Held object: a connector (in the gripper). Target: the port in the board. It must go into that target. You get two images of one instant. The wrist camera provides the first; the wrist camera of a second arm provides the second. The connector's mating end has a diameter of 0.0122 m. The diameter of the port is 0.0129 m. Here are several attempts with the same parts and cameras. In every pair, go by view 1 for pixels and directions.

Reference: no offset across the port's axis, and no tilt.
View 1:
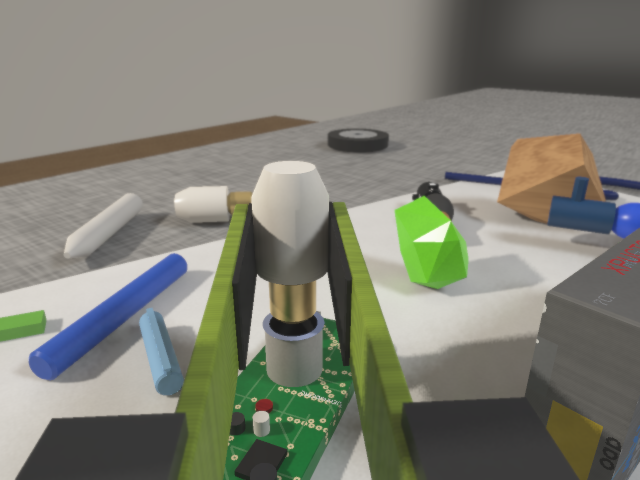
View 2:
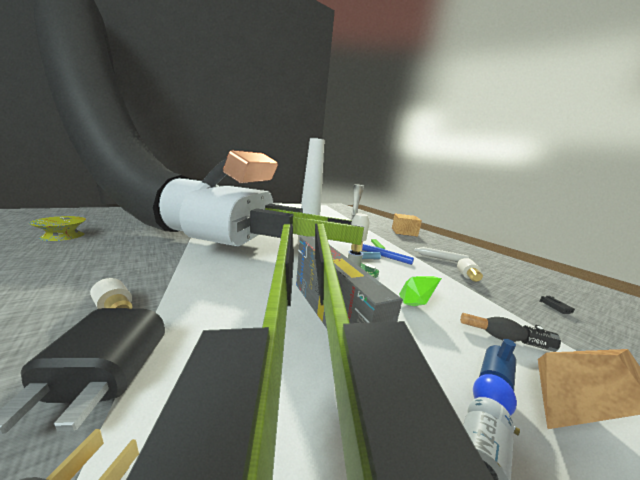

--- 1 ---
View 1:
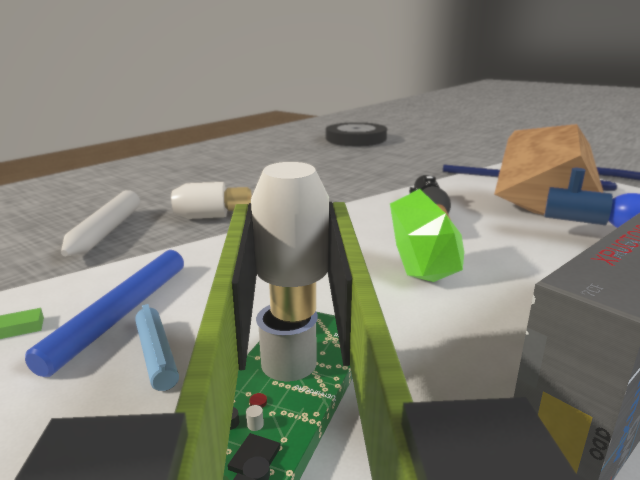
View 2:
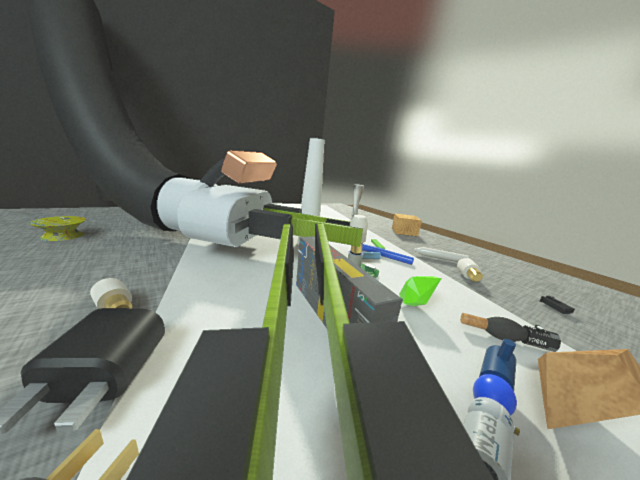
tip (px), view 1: (293, 313)
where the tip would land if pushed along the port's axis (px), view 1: (293, 316)
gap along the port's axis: 1.0 mm
